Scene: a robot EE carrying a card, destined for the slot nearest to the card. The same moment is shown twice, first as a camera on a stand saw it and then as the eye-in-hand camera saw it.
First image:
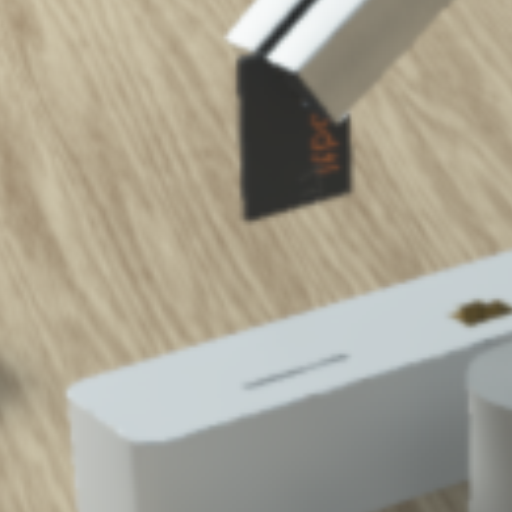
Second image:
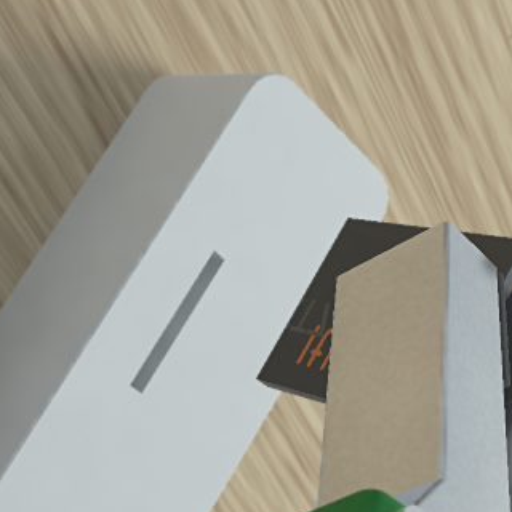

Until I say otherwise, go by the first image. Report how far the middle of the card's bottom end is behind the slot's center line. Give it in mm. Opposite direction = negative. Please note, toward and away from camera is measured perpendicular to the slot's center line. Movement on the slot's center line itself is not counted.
-9

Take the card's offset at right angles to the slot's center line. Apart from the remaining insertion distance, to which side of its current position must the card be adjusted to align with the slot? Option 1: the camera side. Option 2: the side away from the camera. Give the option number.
2

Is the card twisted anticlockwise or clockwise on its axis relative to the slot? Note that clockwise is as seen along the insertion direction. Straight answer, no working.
anticlockwise

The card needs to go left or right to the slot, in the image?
Left

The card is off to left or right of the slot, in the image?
Right
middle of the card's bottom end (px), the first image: (297, 206)
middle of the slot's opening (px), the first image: (296, 371)
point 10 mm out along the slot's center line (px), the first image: (294, 325)
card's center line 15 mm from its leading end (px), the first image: (295, 131)
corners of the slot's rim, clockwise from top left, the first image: (240, 385), (344, 353), (351, 357), (247, 390)
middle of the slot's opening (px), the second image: (178, 321)
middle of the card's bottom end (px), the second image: (306, 301)
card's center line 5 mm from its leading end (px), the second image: (330, 305)
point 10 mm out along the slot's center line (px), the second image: (215, 329)
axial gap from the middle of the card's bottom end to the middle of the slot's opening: 38 mm
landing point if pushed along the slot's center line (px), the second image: (148, 272)
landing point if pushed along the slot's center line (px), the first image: (306, 390)

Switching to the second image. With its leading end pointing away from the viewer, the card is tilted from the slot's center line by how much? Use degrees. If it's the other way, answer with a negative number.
1

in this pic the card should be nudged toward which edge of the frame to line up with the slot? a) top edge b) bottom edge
b

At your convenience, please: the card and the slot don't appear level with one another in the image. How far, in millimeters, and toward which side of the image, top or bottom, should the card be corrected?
Toward the bottom, 6 mm
